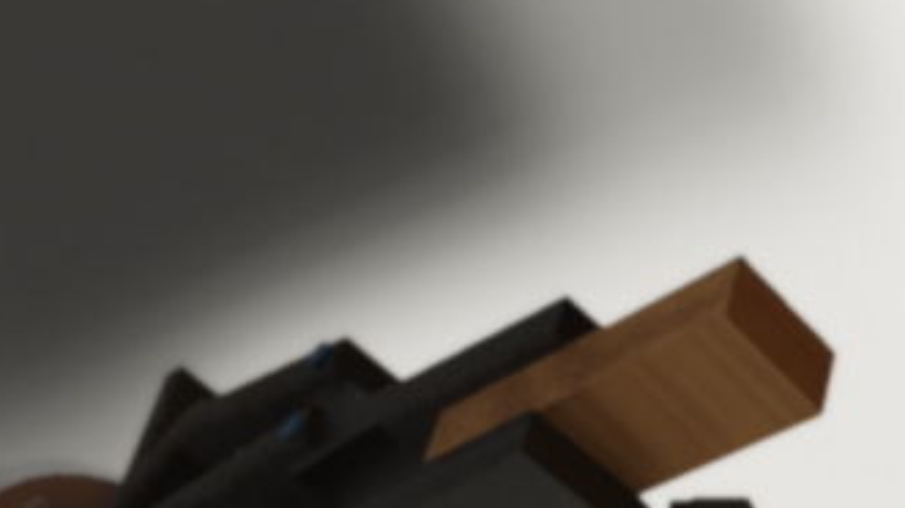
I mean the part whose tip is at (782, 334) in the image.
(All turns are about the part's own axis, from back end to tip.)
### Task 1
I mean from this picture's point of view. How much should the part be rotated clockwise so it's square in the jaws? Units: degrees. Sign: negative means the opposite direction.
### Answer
-4
